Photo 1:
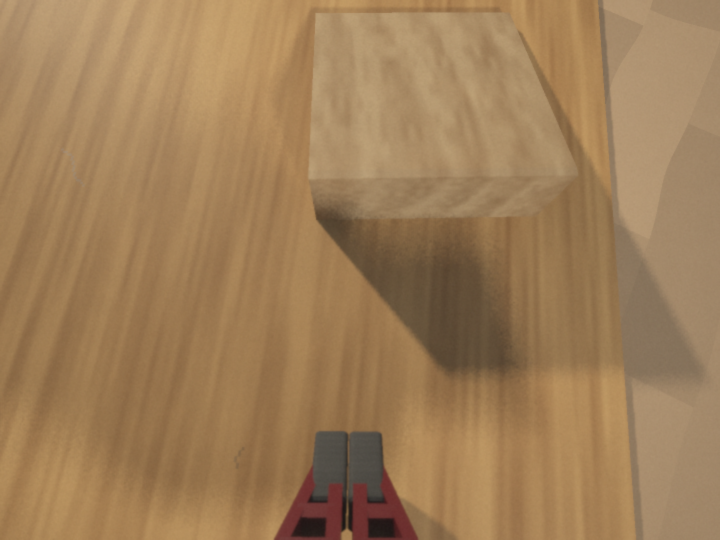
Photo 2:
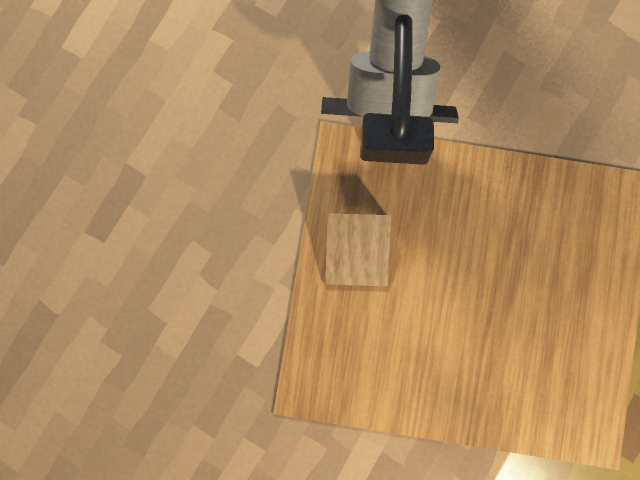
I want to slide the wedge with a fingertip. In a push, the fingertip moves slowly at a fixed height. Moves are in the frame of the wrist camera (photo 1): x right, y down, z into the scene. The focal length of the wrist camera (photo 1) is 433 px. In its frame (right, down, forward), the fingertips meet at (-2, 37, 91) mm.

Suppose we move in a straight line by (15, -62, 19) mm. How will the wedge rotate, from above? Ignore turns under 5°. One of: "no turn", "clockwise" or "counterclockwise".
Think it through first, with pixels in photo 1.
The push goes from (348, 447) to (411, 172).
In photo 1, it goes mostly up.
The center of mass is at (425, 120).
The push's line passes through the center of mass.
Pushing up, through the center of mass, slides it with almost no turn.
Answer: no turn

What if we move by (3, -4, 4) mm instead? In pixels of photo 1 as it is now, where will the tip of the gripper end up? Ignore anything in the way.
(363, 422)

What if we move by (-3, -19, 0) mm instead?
(336, 355)
